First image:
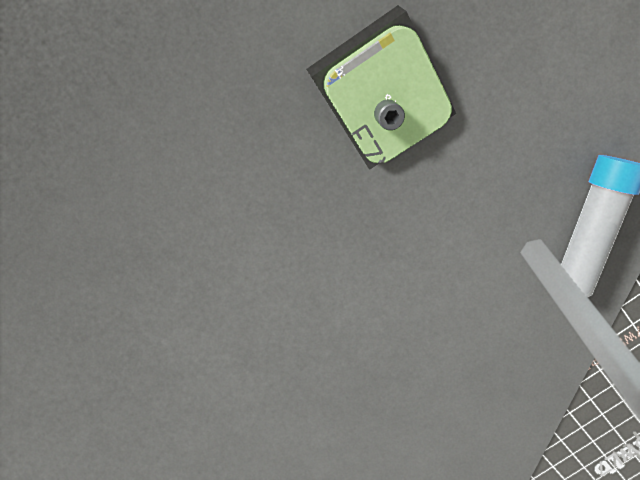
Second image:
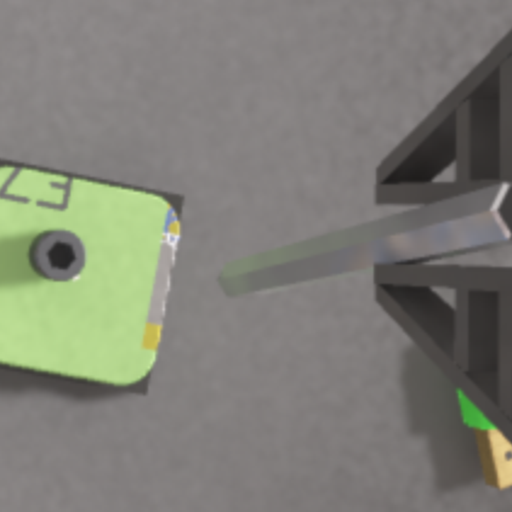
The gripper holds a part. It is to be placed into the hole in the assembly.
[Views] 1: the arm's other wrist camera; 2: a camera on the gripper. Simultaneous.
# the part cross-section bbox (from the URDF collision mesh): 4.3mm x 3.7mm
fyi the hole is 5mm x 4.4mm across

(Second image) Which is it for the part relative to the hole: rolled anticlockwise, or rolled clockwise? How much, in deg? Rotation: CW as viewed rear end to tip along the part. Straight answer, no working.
anticlockwise, 10°

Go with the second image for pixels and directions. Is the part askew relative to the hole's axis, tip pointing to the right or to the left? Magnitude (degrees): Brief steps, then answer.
Tip at x=235, y=280
50 mm back along its center line: x=435, y=231
If it were straight, that would be at x=461, y=311
The difference has a component of 23.4 px to the left
At about 12.82 px/mm, that's 23.4 / 12.82 = 1.8 mm
Its rear end leans asin(1.8 / 50) = 2° that way, so its tip points to the right
Final answer: right, 2°

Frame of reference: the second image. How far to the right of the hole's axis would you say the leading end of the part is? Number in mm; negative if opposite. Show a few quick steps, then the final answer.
Tip at x=235, y=280, hole at x=61, y=255
Gap along the axis ≈ 85.0 mm
Pushed straight in, it lands at x=61, y=255
Its miss has a component of 0.0 px to the left
Scale that way ≈ 6.03 px/mm
Offset = 0.0 / 6.03 = 0.0 mm
Final answer: 0.0

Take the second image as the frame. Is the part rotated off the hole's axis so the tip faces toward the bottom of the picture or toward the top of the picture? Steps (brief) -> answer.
Tip at x=235, y=280
50 mm back along its center line: x=435, y=231
If it were straight, that would be at x=461, y=311
The difference has a component of 80.0 px toward the top of the picture
At about 13.55 px/mm, that's 80.0 / 13.55 = 5.9 mm
Its rear end leans asin(5.9 / 50) = 7° that way, so its tip points toward the bottom of the picture
Final answer: down

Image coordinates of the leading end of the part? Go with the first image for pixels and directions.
x=532, y=248

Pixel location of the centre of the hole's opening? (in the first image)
x=392, y=117

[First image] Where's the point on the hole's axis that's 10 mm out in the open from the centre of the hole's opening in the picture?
x=401, y=126

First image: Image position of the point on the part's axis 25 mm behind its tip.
x=621, y=365

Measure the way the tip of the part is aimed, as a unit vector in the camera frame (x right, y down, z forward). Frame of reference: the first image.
[-0.08, -0.56, 0.82]

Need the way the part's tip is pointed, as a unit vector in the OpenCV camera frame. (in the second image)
[-0.09, 0.12, 0.99]

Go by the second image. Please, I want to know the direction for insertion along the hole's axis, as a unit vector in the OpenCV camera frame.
[-0.13, 0.00, 0.99]

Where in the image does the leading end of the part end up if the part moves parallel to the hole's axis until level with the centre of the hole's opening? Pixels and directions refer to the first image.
x=392, y=117

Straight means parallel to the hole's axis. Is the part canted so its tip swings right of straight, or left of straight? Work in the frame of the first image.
Right

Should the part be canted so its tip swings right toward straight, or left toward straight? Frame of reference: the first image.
Left
